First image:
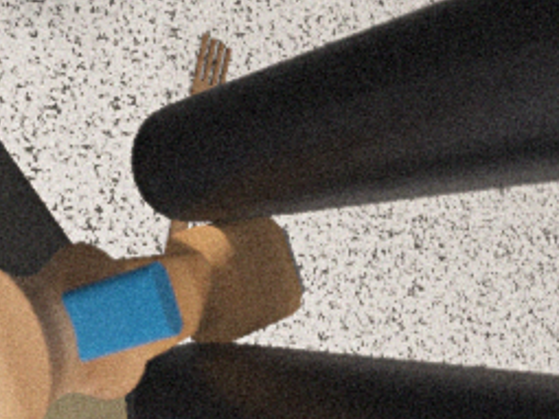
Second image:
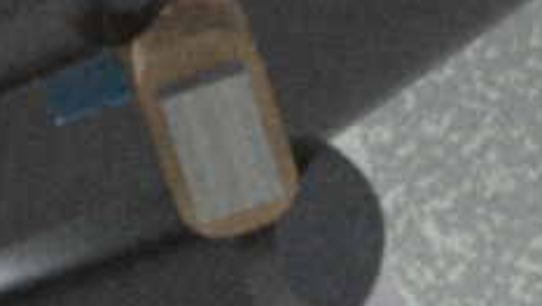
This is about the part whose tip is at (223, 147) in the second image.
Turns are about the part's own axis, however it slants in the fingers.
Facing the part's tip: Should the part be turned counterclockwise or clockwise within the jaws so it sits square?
counterclockwise
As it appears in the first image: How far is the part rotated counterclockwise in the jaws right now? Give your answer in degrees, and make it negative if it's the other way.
15
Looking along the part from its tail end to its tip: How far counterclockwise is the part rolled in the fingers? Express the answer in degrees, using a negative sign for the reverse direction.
15
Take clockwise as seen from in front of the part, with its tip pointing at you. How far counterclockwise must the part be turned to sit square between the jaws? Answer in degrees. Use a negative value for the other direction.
15
